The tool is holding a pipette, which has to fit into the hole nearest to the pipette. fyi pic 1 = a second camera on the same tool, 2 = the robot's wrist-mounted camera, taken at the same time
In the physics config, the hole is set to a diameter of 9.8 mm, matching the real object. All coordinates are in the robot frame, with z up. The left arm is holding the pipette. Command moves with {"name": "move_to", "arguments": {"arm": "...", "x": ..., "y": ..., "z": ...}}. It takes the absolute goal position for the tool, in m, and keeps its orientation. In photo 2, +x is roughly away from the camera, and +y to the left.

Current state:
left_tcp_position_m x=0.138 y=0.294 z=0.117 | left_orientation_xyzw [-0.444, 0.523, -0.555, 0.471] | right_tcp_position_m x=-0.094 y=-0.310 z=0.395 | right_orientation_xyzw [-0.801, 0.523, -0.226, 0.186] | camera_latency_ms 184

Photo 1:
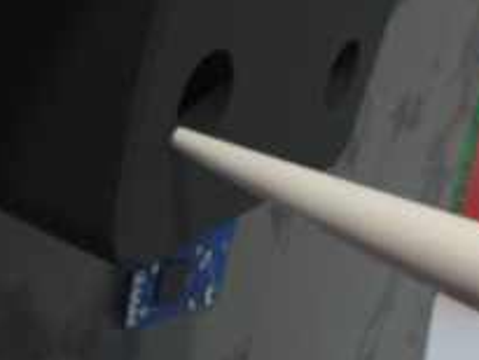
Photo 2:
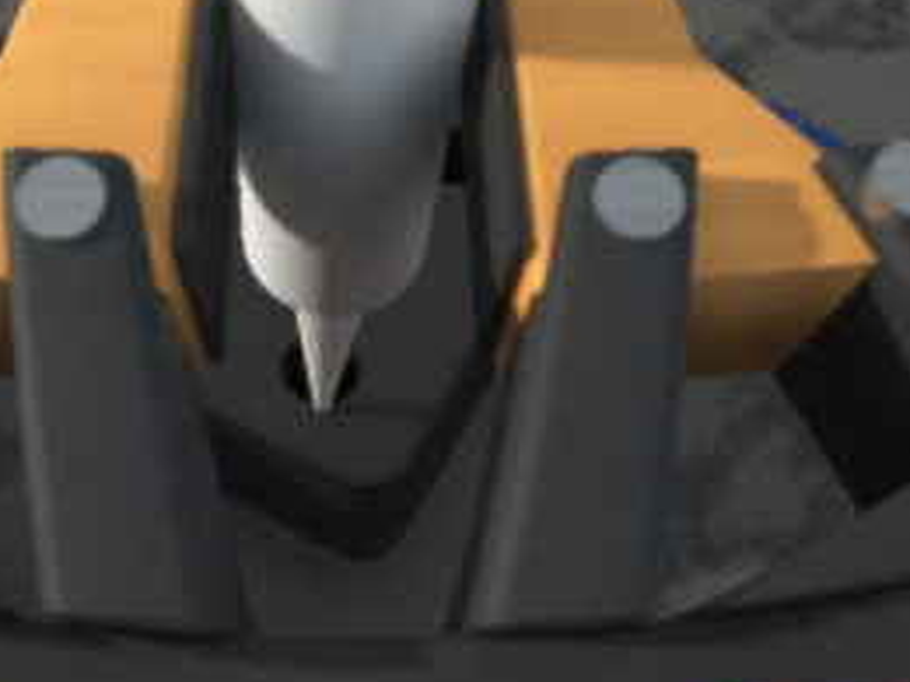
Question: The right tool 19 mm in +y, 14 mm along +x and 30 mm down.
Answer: {"name": "move_to", "arguments": {"arm": "right", "x": -0.080, "y": -0.291, "z": 0.365}}

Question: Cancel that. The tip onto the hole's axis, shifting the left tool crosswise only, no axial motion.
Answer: {"name": "move_to", "arguments": {"arm": "left", "x": 0.143, "y": 0.293, "z": 0.117}}
